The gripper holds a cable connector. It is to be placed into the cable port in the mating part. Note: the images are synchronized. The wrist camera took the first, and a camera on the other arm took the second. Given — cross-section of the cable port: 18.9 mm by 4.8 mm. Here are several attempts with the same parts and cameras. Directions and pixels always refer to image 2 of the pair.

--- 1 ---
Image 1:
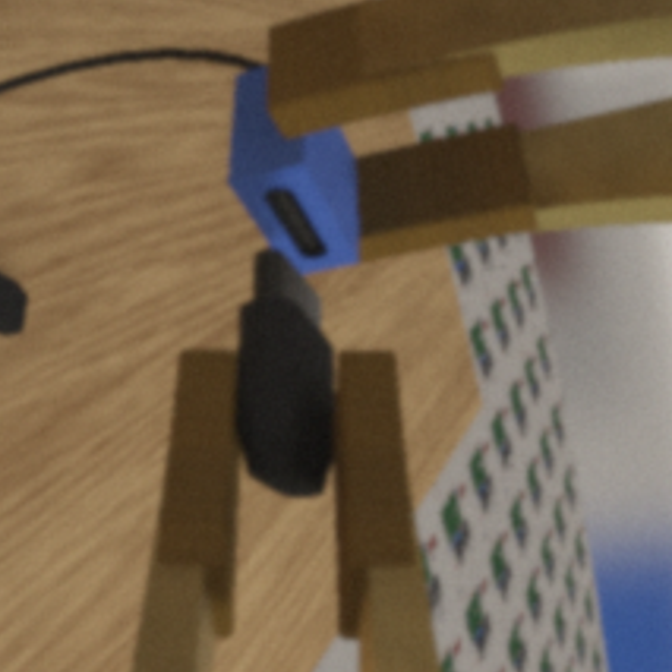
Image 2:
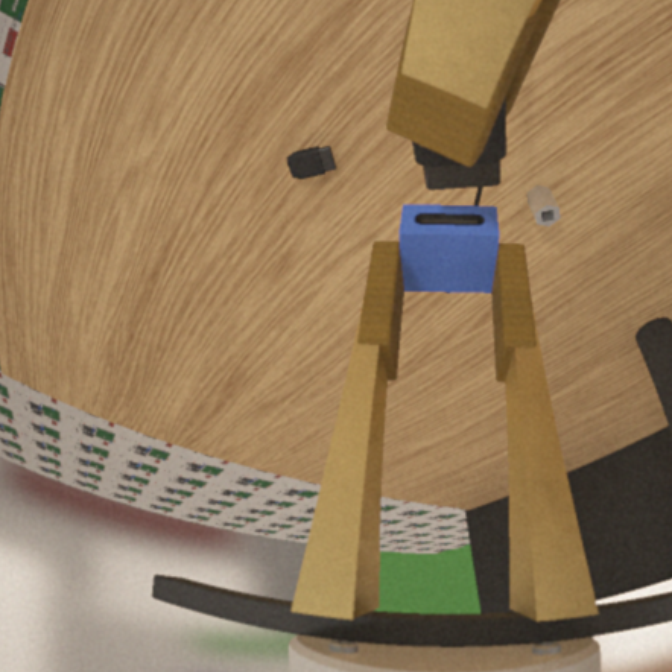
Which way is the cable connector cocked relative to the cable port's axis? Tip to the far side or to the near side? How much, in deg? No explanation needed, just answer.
Near side, 2 degrees
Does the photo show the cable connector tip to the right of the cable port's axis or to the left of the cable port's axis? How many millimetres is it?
Right, 3.2 mm
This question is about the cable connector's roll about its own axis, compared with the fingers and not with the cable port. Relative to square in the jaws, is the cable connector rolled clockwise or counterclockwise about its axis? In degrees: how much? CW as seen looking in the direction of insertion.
Counterclockwise, 22 degrees
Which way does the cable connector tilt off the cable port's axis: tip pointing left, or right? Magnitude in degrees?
Right, 7 degrees

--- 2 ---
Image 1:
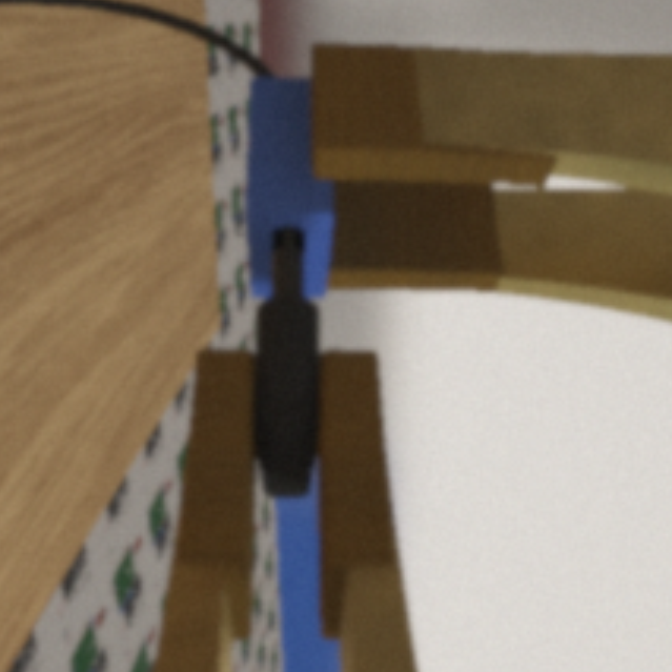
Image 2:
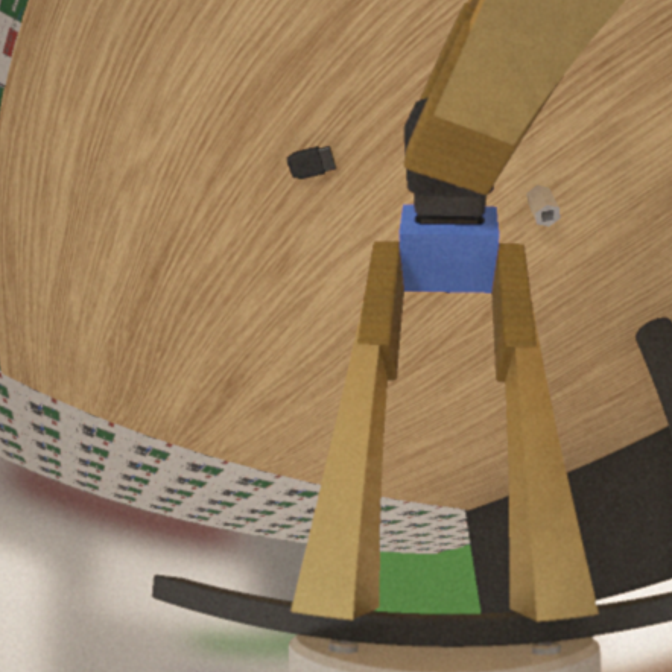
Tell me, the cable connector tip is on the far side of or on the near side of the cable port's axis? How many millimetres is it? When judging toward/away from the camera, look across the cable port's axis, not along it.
0.0 mm
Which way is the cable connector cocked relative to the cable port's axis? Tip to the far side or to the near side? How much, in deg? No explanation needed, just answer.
0 degrees
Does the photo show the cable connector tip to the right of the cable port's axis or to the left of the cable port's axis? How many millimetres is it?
0.0 mm
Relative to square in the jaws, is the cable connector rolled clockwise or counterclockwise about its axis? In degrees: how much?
0 degrees
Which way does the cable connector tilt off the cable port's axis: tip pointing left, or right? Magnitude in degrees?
0 degrees

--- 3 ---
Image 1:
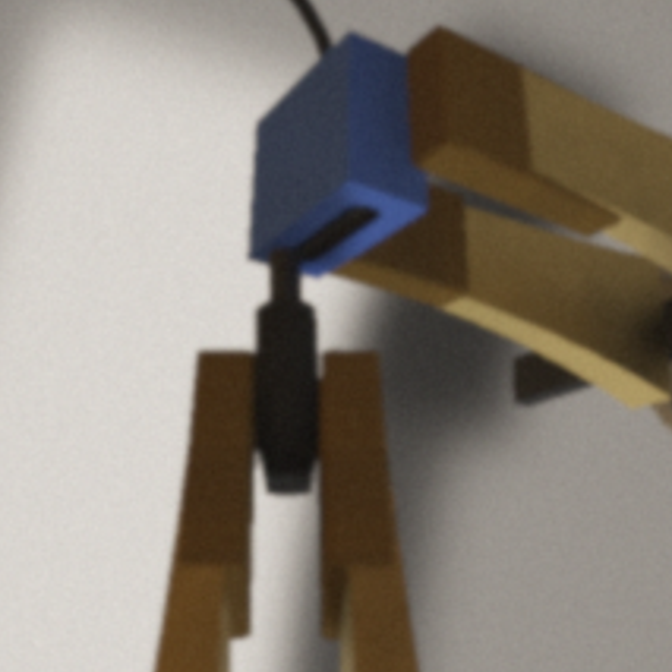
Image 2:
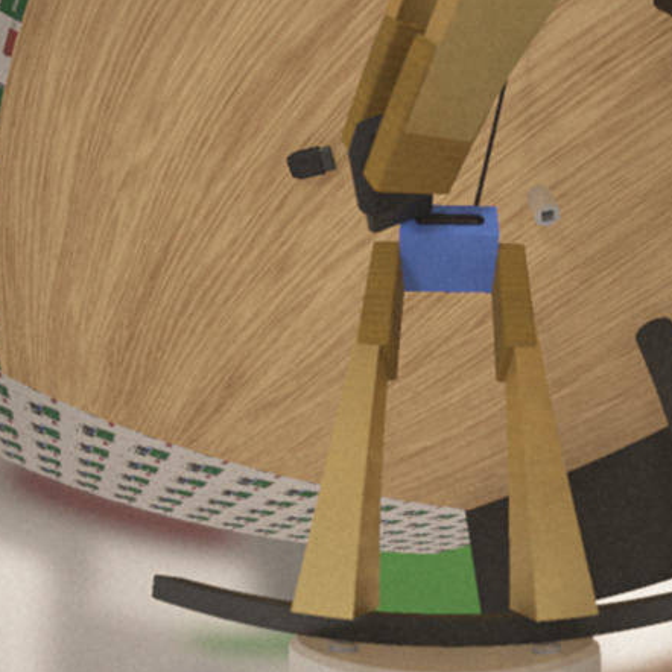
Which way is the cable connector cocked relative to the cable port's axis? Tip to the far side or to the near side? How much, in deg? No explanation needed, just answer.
Far side, 3 degrees
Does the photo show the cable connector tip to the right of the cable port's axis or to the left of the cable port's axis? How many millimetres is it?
Left, 12.9 mm
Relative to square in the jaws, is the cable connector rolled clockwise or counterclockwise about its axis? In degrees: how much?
0 degrees

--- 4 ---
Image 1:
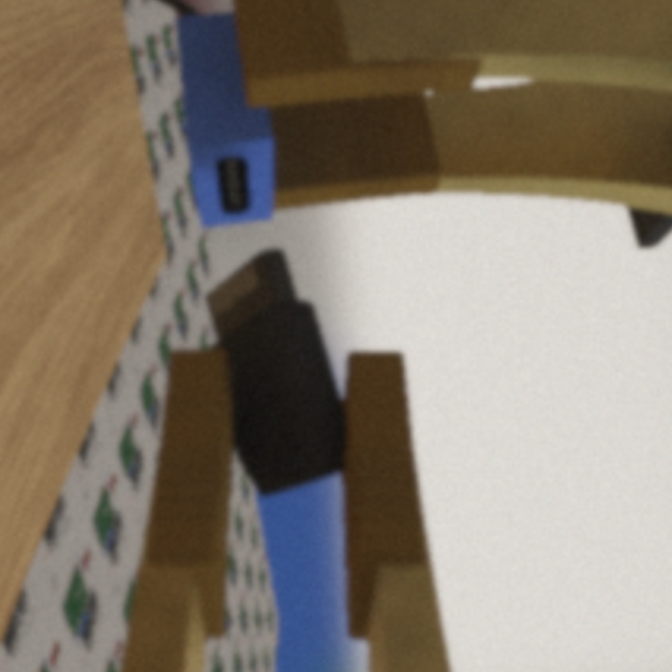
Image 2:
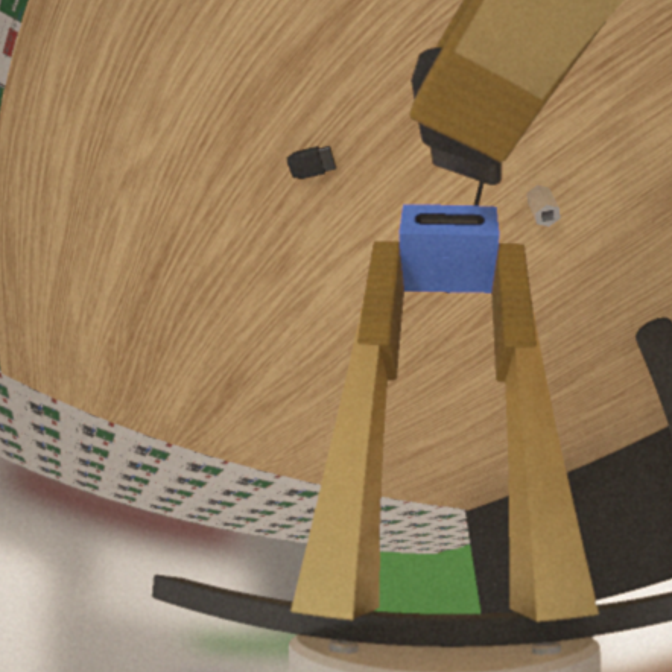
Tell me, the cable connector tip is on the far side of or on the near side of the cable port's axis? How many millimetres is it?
Far side, 0.4 mm
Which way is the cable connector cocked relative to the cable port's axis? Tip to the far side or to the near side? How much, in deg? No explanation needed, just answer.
Far side, 9 degrees
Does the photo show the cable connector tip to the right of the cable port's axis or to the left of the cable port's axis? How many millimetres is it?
Right, 3.7 mm
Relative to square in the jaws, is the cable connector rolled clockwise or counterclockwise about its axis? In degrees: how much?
Clockwise, 32 degrees
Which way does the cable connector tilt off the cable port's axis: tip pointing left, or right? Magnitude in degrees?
Right, 6 degrees

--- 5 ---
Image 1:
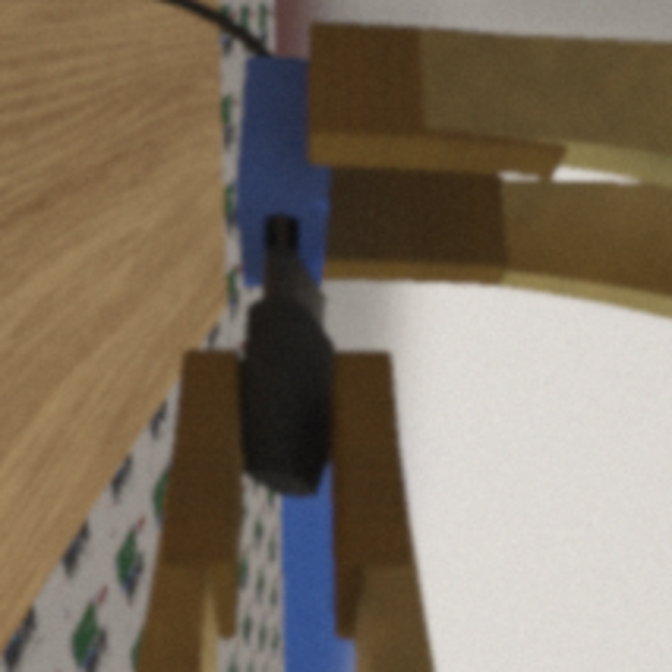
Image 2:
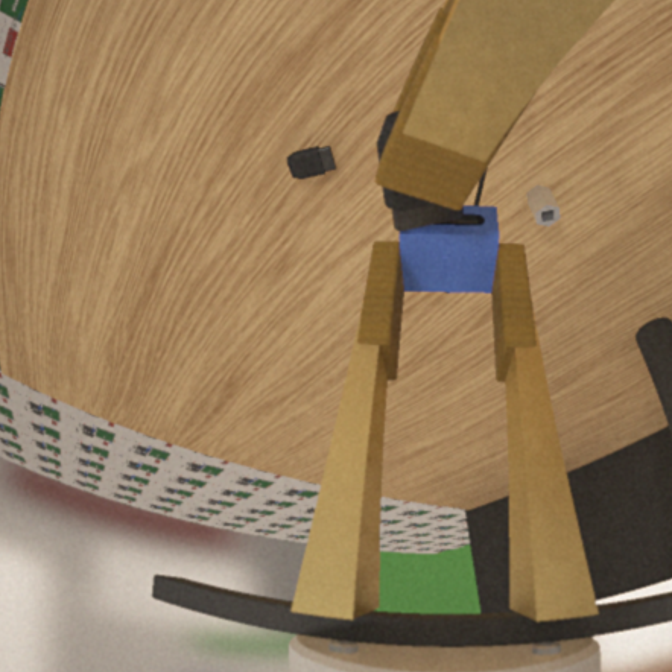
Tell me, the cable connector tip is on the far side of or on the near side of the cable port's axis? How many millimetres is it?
Near side, 2.1 mm
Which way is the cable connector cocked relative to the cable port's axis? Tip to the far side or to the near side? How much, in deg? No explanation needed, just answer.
Near side, 2 degrees
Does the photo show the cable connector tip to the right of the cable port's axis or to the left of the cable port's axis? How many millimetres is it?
Left, 5.5 mm
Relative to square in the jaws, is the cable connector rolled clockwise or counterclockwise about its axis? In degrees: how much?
Counterclockwise, 18 degrees
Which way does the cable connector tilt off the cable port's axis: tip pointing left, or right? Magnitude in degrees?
Right, 1 degree
